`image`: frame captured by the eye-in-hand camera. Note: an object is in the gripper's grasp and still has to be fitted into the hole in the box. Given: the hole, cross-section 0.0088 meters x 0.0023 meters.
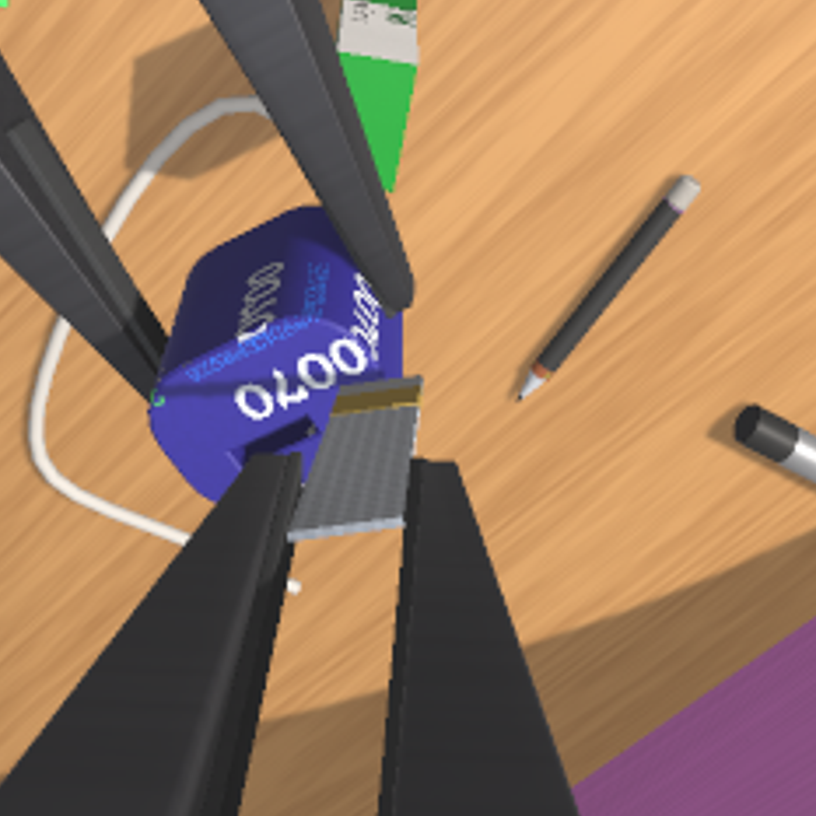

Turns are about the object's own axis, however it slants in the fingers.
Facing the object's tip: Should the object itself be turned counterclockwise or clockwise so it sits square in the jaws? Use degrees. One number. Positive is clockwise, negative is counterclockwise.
-10

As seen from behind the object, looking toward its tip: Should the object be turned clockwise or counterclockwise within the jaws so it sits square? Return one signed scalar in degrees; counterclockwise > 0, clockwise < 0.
-10

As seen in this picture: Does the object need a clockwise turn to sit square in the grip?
Yes
